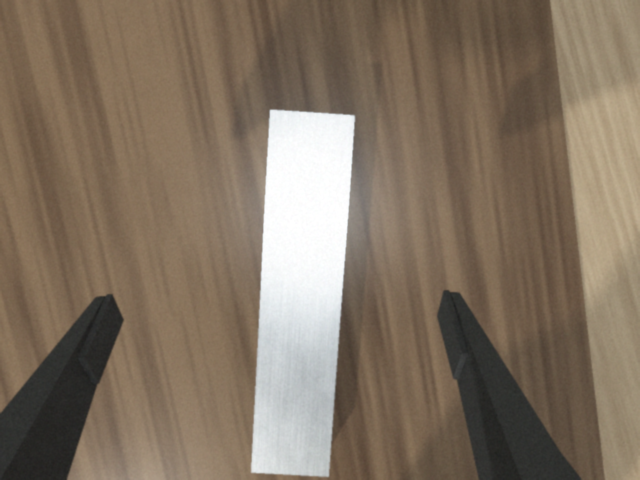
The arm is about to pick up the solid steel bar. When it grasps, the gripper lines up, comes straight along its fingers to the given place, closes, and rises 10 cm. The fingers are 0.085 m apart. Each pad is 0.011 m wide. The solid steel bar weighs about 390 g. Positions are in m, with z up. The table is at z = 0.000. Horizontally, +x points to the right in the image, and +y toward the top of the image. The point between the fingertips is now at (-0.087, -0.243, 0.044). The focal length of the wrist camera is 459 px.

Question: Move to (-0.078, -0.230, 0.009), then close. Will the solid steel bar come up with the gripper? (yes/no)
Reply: yes
